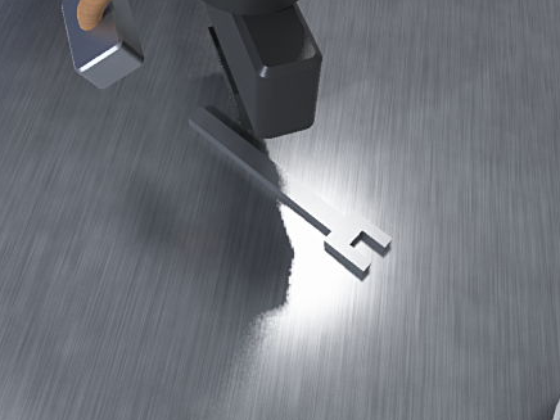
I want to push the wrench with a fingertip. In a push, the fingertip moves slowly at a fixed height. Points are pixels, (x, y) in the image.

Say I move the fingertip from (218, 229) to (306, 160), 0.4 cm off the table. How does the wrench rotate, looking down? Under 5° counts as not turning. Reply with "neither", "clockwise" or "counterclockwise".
clockwise
